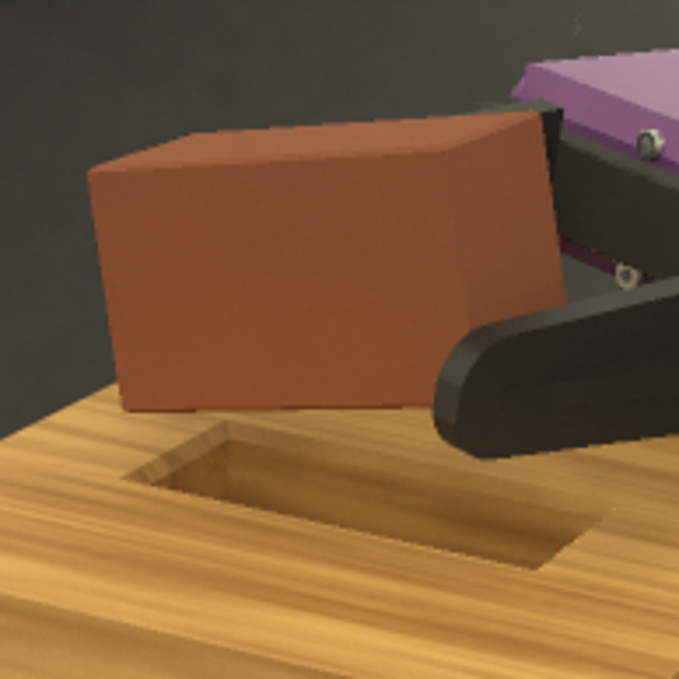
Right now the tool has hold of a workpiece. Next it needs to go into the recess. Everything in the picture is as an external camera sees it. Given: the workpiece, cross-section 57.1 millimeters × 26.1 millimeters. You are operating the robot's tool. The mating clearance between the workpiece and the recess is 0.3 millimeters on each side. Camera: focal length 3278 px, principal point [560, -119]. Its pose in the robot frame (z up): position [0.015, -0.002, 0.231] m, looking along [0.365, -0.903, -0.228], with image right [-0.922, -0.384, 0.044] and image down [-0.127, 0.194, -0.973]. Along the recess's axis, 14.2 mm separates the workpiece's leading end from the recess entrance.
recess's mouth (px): [371, 491]
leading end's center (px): [347, 387]
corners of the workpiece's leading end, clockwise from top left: [129, 413], [229, 368], [567, 360], [478, 407]
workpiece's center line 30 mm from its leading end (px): [316, 171]
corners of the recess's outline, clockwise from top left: [138, 477], [231, 425], [602, 504], [527, 563]
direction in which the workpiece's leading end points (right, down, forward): [0.14, 0.99, 0.06]
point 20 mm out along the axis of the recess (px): [381, 350]
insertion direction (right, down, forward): [-0.08, 0.99, 0.15]
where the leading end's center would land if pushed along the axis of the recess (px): [340, 486]
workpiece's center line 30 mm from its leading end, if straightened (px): [362, 173]

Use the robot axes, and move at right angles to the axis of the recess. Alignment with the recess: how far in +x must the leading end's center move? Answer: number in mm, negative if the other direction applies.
-4.4

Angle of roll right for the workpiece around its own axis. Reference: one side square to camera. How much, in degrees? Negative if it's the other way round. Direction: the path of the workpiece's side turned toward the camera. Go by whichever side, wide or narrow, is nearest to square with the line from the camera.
-33.7

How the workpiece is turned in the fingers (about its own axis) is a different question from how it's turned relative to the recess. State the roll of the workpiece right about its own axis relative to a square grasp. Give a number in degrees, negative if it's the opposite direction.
17.2

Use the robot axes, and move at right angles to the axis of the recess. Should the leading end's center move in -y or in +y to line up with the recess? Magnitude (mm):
-y, 0.7 mm

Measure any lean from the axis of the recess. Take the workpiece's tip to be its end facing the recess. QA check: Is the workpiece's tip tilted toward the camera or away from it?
The tip is tilted 5.9° toward the camera.

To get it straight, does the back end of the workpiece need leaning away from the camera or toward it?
Toward the camera

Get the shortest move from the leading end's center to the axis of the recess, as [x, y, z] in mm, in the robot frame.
[-4.4, -0.7, -0.1]

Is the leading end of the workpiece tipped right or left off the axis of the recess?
right

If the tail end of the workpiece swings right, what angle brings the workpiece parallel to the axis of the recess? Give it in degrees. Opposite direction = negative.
12.0

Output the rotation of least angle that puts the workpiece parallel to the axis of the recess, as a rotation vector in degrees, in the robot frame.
[0, -13, -1]

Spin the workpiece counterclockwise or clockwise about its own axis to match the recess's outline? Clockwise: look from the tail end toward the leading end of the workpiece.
counterclockwise

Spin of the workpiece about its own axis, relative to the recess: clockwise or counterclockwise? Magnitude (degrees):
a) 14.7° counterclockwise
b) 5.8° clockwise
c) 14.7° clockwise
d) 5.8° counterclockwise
b

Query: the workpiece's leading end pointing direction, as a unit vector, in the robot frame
[-0.23, 0.09, -0.97]
